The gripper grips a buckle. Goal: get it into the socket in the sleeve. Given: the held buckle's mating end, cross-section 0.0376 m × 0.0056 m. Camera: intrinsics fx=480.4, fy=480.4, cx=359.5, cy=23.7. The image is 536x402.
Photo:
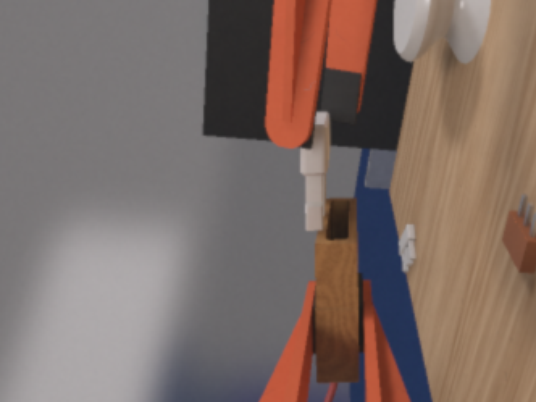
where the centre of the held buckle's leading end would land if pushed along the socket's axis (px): (317, 215)
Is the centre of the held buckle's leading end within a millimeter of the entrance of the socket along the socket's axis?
yes
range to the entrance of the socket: 17.9 cm
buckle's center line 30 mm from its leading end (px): (316, 126)
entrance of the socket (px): (338, 217)
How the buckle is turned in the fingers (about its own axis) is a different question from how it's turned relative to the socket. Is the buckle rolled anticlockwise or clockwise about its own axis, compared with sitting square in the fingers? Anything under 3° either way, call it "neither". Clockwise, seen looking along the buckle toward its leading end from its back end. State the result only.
anticlockwise
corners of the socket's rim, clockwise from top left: (331, 200), (349, 199), (348, 239), (324, 240)
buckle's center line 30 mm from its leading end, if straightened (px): (316, 127)
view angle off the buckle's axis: 73°
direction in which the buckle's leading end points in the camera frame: [0.01, 1.00, -0.08]
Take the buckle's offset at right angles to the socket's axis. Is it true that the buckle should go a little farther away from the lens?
No
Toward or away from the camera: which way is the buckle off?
Away from the camera
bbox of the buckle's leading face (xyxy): [305, 200, 326, 230]
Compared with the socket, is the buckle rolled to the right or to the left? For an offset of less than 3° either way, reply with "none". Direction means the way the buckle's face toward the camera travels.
none
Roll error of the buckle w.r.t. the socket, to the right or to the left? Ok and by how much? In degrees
right, 2°
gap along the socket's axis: 0.6 mm
